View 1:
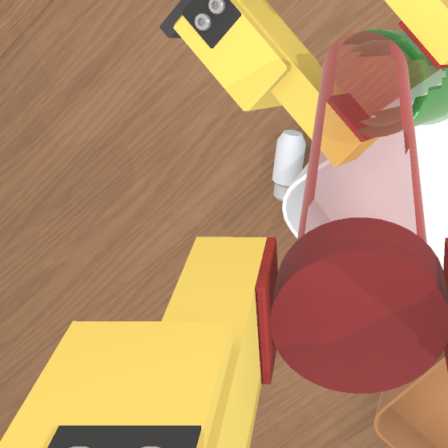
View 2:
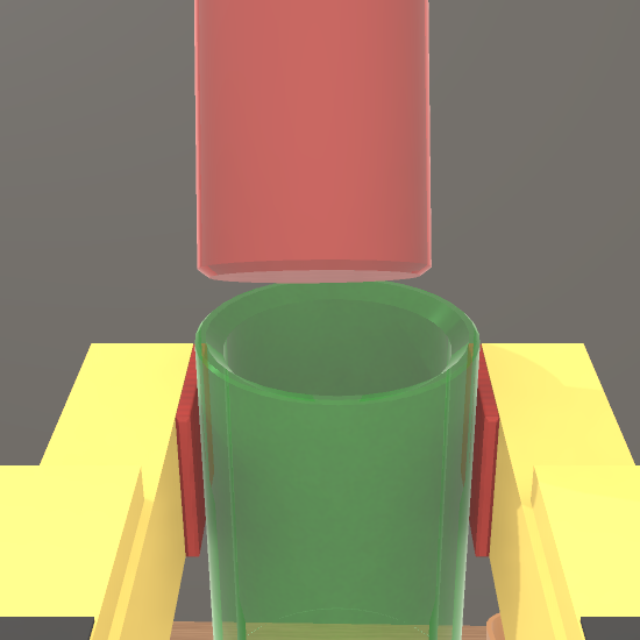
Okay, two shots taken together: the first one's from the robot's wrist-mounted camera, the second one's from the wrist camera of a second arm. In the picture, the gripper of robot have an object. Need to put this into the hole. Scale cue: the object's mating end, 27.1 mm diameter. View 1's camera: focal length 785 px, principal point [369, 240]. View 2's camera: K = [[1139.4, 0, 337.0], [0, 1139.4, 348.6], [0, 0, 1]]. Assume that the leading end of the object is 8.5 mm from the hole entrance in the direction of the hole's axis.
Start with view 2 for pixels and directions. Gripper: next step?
Swing the object's tail end 26.8° toward the camera, pivoting on its tip. Move the object 2.7 mm right and 3.0 mm away from the camera. Then slide it straight in.
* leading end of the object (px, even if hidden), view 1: [365, 72]
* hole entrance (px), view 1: [374, 84]
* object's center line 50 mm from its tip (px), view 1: [363, 141]
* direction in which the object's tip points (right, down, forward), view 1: [0.00, -0.54, 0.84]
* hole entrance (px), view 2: [337, 331]
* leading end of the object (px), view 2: [314, 277]
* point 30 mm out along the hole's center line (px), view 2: [337, 86]
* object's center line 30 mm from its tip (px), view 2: [311, 18]
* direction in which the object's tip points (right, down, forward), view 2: [0.01, 1.00, 0.00]
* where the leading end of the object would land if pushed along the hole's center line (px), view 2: [315, 342]
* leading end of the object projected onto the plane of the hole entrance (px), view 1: [374, 71]
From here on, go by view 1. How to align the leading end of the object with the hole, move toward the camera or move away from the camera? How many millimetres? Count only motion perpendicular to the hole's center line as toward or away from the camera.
away, 0.4 mm
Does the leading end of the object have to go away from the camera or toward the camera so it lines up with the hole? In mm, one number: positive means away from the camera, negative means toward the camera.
0.4
